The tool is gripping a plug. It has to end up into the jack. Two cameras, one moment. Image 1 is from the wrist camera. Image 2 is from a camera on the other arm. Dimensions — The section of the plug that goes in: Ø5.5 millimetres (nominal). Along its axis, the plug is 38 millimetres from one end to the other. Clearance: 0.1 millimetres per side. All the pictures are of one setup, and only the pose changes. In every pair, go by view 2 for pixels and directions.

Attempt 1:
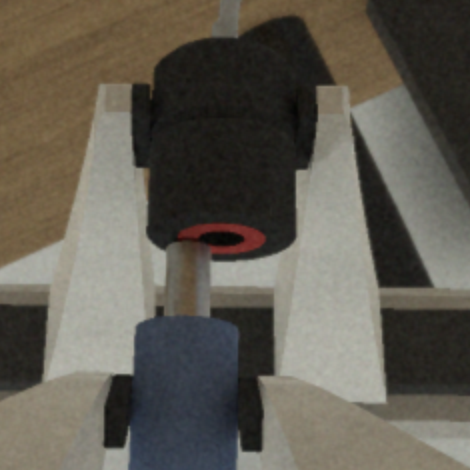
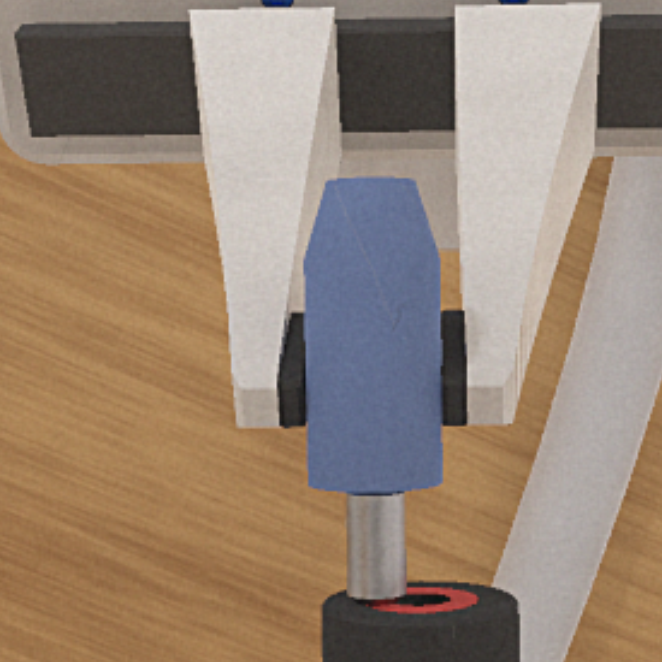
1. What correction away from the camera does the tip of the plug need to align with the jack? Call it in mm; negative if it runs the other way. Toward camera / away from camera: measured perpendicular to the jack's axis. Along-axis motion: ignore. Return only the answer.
1
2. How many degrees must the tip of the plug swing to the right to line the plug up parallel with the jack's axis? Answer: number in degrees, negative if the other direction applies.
0
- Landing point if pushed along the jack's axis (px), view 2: (377, 603)
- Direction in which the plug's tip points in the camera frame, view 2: [0.01, 1.00, 0.07]

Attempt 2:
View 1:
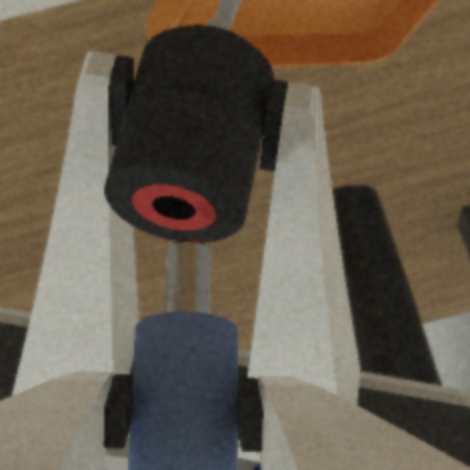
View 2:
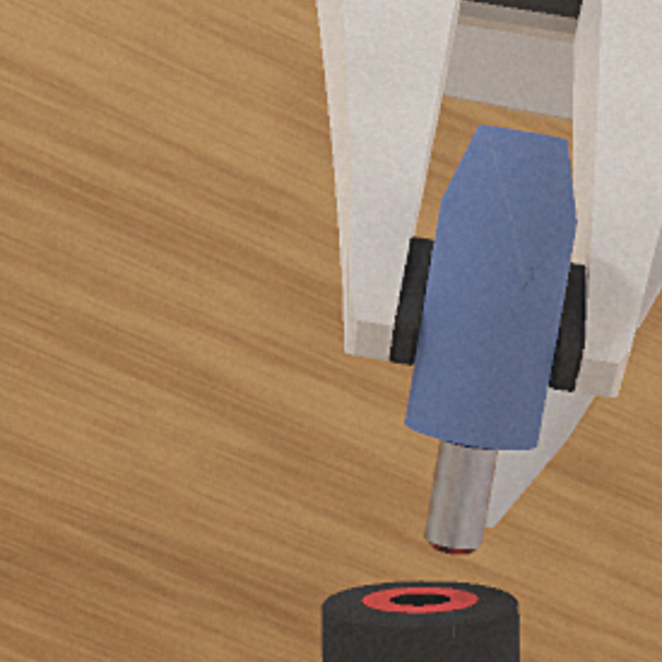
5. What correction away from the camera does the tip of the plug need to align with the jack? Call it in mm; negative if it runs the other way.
0
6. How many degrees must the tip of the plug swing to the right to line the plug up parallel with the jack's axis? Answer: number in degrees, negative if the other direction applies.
10
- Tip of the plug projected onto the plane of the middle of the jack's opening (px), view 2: (451, 599)
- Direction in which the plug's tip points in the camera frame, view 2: [-0.16, 0.98, 0.15]

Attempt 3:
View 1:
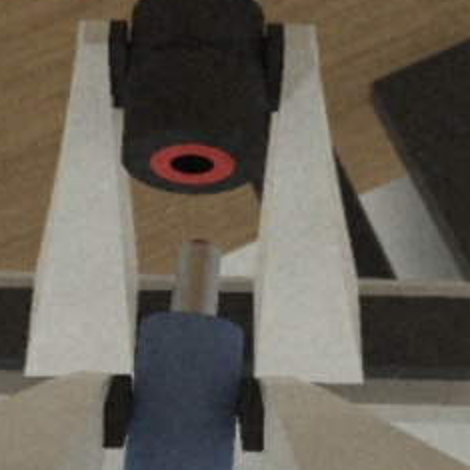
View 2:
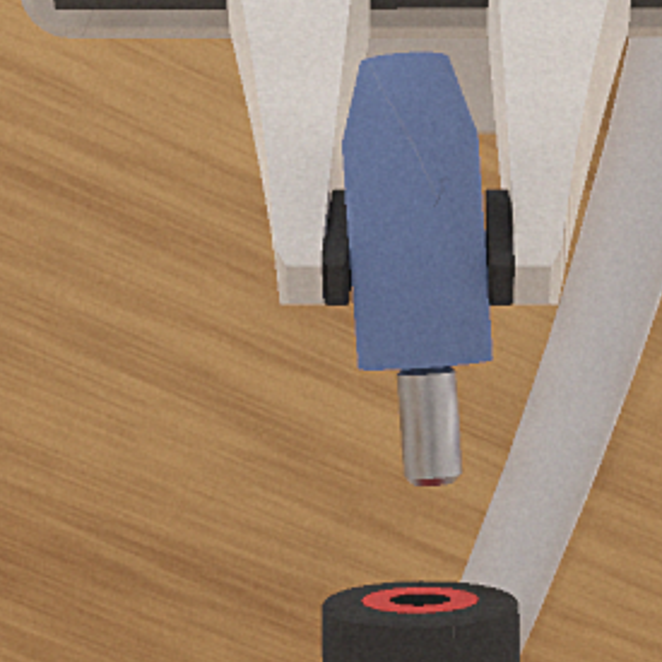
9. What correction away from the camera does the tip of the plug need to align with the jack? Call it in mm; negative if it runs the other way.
1
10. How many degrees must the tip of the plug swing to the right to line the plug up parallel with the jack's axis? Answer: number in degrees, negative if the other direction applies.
-3
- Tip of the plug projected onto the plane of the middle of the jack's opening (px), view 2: (435, 601)
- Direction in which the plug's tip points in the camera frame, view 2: [0.07, 0.99, 0.07]

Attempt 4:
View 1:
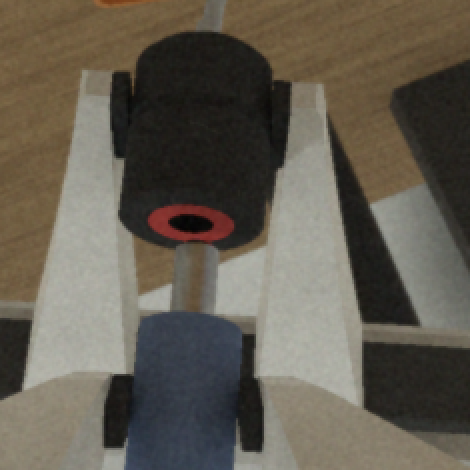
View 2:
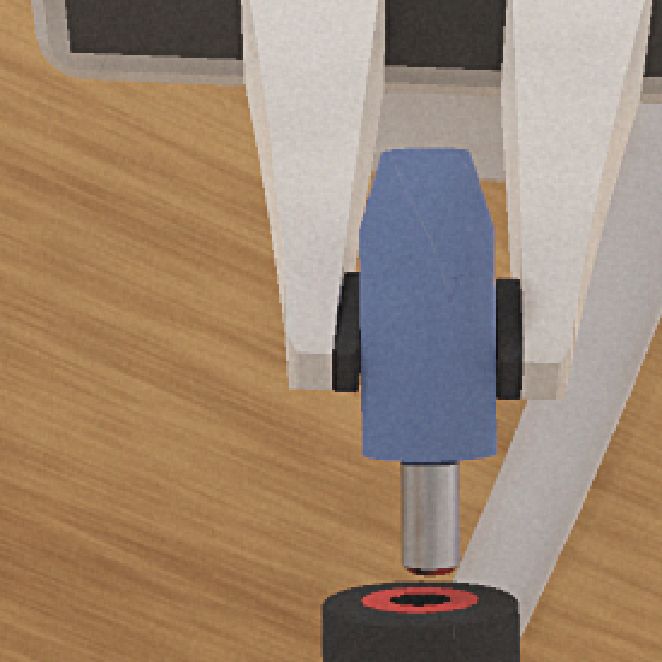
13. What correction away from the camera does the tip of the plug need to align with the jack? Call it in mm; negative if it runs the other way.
0
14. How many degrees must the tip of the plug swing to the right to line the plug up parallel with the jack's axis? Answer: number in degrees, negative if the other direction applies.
0
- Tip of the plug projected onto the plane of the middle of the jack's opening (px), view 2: (431, 600)
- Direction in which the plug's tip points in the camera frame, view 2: [0.01, 1.00, 0.07]
